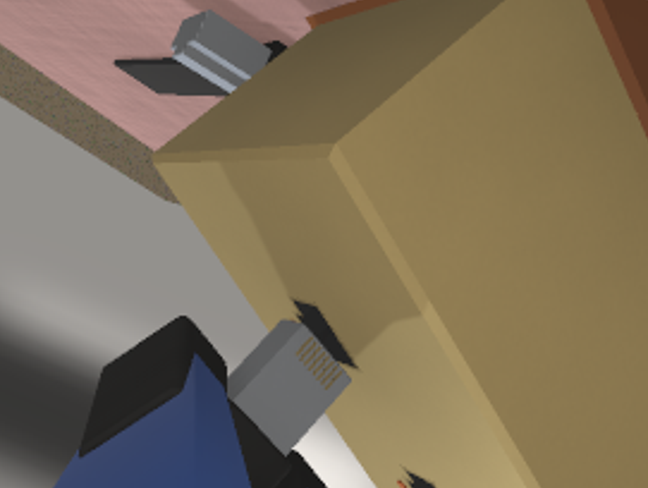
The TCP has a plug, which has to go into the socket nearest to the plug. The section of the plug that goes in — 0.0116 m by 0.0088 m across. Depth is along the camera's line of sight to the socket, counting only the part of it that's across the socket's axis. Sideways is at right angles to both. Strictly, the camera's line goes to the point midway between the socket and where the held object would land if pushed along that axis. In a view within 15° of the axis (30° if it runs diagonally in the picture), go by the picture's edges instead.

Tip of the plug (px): [317, 348]
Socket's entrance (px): [324, 333]
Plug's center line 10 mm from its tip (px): [271, 399]
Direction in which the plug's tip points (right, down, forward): [0.68, -0.69, 0.26]
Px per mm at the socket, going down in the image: 7.0
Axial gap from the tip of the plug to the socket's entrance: 2.2 mm
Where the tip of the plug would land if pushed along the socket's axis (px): [328, 338]
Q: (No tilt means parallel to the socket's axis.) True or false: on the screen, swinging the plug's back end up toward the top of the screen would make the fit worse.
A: False
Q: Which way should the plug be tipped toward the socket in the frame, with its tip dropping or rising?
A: dropping
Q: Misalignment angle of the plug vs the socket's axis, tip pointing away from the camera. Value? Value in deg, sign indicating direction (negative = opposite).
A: -3
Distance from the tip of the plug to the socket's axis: 0.9 mm
